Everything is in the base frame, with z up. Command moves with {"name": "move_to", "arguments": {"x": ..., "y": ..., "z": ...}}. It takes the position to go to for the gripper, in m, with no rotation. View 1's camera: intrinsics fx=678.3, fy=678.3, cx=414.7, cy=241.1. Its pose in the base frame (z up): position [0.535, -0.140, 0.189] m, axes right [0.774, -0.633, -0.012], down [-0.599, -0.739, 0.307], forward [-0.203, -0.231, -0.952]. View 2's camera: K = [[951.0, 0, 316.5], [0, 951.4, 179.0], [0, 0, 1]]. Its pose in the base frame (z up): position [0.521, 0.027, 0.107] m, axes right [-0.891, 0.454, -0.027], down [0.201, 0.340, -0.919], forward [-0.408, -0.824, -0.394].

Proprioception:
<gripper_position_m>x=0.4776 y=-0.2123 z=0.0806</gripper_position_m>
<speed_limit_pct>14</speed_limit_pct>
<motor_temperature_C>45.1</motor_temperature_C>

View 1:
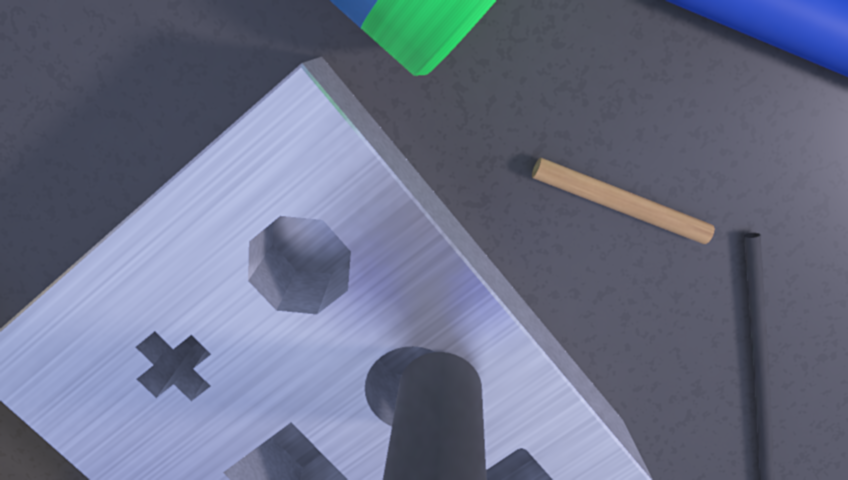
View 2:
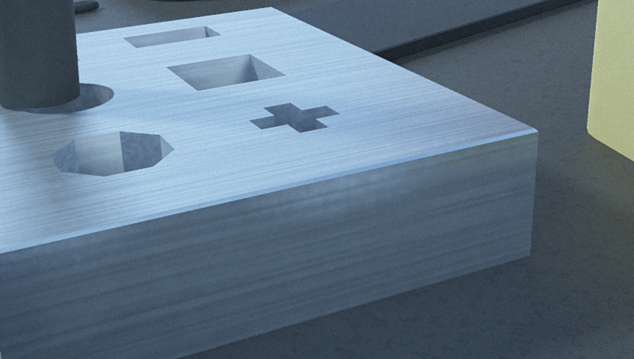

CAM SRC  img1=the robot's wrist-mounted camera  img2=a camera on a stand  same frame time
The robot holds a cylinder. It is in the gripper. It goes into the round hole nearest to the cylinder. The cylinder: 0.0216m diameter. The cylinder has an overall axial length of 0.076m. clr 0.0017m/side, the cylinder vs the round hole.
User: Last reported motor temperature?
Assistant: 45.1 C
